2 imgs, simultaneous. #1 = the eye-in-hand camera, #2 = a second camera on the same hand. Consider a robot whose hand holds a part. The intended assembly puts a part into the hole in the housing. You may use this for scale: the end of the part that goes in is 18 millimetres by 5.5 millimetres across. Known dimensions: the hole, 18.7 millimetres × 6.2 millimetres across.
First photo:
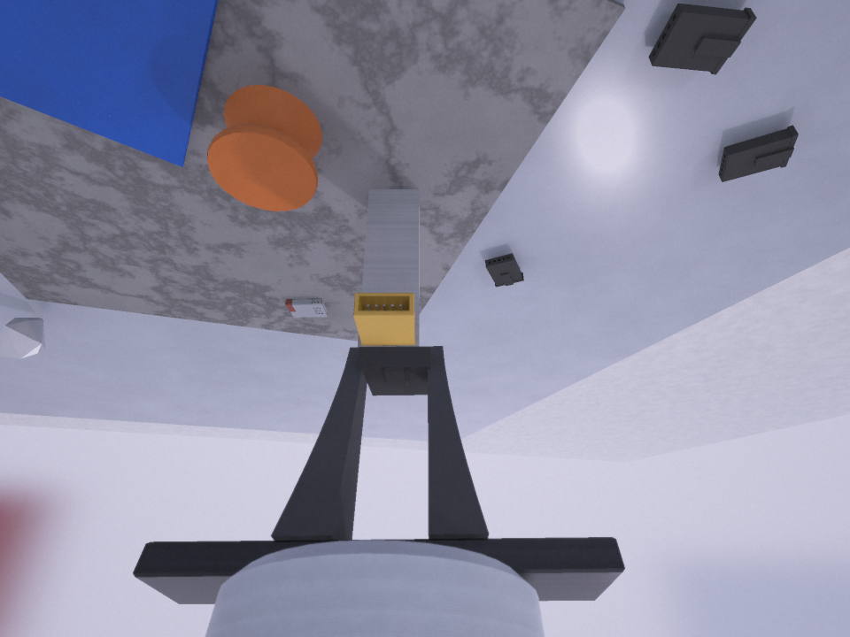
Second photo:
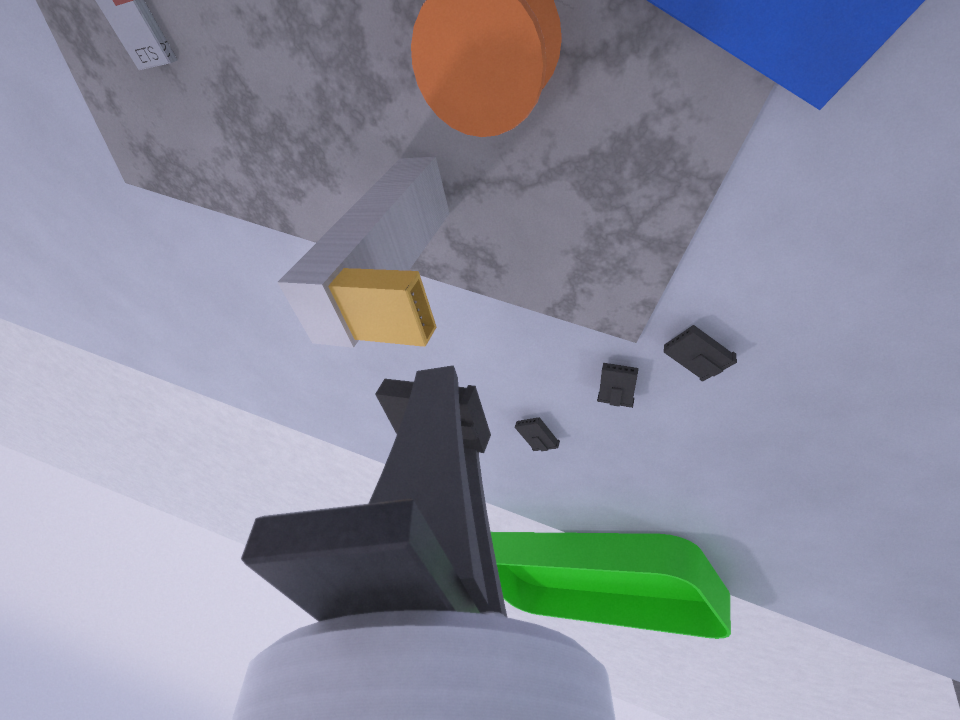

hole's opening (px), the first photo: (384, 303)
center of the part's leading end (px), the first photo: (400, 387)
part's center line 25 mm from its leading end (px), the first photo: (394, 358)
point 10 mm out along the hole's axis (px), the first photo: (381, 289)
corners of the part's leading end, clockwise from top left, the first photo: (373, 379), (428, 379), (428, 395), (372, 396)
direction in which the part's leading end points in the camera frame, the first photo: [0.01, 0.46, 0.89]
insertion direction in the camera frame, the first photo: [-0.02, 0.46, 0.89]
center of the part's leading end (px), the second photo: (390, 408)
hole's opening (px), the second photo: (423, 310)
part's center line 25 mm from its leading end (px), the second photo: (476, 420)
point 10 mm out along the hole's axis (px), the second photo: (452, 312)
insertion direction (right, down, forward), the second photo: [-0.93, -0.10, 0.34]
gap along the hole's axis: 0.3 cm
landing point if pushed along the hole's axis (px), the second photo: (381, 407)
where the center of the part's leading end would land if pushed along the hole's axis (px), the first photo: (401, 390)
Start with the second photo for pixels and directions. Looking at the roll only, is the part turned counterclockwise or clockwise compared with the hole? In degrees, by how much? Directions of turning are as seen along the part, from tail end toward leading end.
0 deg
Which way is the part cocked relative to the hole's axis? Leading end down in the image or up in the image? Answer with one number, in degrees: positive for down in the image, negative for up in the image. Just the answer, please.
1
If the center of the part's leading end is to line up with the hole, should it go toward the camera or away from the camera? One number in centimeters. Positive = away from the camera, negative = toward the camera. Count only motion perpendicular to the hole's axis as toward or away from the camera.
1.8
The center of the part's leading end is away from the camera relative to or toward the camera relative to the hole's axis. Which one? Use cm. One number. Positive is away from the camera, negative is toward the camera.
-1.8
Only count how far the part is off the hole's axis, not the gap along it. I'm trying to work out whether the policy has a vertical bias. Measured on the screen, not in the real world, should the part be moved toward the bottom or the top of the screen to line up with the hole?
Top
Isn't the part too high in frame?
No
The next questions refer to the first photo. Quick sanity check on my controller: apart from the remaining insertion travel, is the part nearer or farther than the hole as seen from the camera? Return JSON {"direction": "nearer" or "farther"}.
{"direction": "nearer"}
